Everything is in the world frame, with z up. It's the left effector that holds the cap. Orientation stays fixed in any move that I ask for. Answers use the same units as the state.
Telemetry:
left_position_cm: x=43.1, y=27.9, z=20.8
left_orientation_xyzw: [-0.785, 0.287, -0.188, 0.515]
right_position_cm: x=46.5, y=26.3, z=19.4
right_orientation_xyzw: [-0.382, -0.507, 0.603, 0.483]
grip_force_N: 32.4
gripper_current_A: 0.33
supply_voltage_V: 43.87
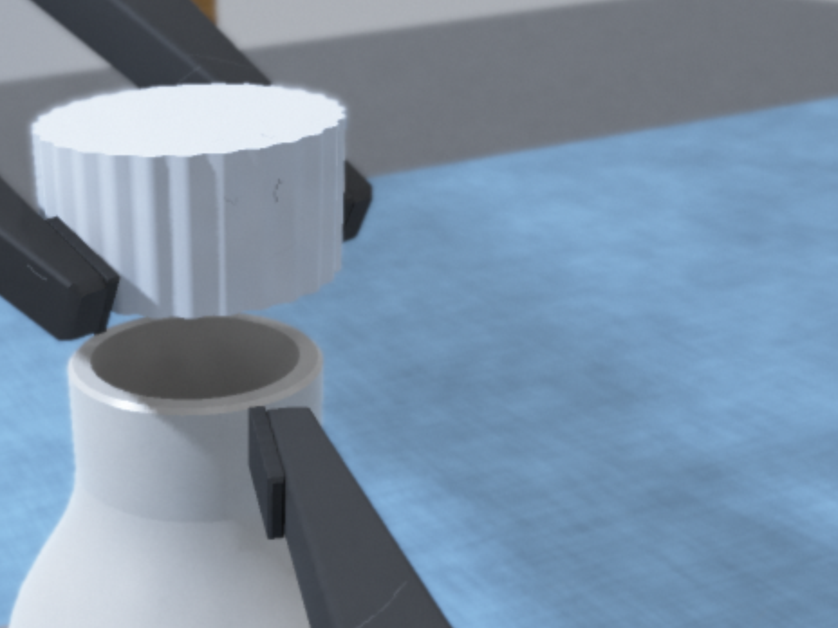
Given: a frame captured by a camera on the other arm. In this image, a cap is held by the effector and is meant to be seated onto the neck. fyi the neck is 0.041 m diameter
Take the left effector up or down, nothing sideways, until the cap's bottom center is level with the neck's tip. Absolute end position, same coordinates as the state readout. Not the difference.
x=43.1, y=27.9, z=19.3
